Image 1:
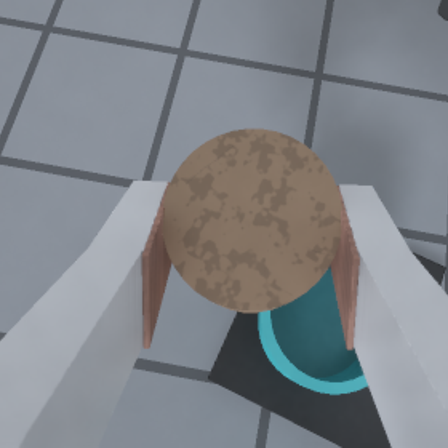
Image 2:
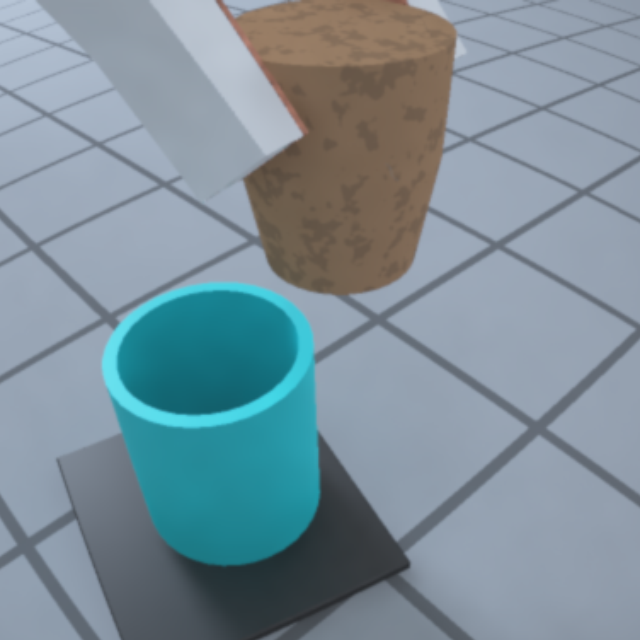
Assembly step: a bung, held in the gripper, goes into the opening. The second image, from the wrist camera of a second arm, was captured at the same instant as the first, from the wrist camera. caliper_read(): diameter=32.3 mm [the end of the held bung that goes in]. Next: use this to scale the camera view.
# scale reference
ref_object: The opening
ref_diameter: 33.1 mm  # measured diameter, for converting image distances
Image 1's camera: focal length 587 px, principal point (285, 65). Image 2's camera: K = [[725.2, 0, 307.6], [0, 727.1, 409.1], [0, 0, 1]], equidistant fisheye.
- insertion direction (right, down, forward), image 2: [0.04, 0.68, 0.73]
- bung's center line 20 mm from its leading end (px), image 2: (339, 145)
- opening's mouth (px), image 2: (206, 347)
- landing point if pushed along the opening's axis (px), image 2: (340, 312)
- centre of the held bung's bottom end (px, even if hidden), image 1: (252, 248)
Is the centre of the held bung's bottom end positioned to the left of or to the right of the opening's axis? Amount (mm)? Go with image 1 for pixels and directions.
22 mm left
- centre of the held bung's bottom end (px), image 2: (340, 249)
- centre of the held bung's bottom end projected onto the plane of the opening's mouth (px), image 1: (251, 257)
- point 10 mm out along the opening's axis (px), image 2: (199, 303)
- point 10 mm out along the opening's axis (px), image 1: (338, 308)
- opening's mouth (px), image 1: (333, 311)
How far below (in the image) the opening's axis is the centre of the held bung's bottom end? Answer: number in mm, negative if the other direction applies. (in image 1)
-13
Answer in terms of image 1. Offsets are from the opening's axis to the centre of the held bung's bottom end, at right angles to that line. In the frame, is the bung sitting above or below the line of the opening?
Above
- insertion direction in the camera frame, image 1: [-0.06, 0.45, 0.89]
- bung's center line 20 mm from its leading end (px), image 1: (252, 233)
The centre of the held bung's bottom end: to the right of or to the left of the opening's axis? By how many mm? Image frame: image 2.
25 mm right
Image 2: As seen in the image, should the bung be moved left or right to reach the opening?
Left
